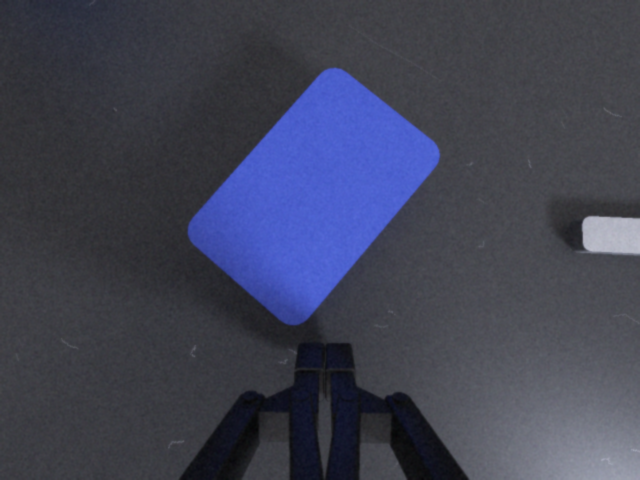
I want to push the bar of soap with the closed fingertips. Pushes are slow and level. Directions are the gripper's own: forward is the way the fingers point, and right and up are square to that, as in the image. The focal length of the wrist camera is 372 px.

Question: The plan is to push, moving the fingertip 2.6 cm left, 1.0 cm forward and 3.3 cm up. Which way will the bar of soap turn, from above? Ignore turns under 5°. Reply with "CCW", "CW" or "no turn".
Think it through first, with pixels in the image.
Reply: The push goes from [325, 357] to [262, 270].
In the image, it goes mostly up.
The center of mass is at [315, 199].
The push's line passes left of the center of mass.
Pushing up, left of the center of mass, turns it clockwise.
Answer: CW
